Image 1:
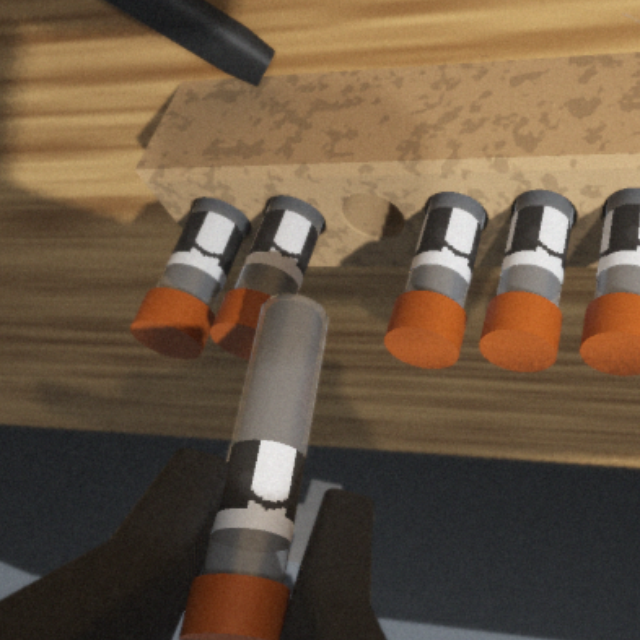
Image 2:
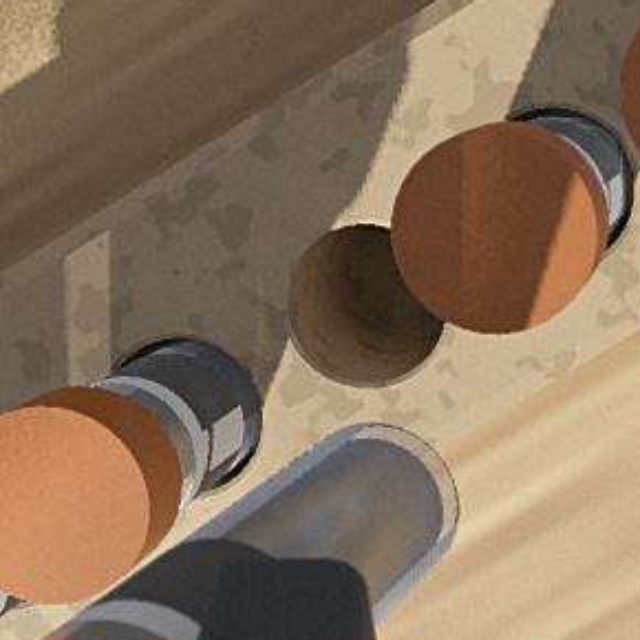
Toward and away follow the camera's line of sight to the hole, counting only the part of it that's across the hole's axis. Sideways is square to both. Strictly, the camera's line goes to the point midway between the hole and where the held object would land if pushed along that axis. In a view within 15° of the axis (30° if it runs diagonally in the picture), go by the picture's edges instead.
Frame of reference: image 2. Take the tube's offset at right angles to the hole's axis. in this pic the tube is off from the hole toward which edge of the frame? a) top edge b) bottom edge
b
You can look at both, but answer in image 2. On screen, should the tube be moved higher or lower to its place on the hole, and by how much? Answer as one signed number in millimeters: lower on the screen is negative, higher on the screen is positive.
+8.1 mm
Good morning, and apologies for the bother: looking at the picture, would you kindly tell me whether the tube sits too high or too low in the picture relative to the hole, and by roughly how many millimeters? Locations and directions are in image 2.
Too low, by 8.1 mm
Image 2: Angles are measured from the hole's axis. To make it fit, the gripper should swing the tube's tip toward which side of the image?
Left
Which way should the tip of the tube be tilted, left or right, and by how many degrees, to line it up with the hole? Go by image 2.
Left, 7 degrees
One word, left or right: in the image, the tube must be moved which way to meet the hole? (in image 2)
left
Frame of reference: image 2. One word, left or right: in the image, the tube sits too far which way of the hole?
right
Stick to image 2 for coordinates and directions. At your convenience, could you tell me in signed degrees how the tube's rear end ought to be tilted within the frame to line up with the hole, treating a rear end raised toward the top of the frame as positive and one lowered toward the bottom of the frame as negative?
+3°
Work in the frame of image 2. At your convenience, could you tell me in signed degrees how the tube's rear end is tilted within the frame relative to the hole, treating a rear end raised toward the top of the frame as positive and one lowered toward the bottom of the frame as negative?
-3°
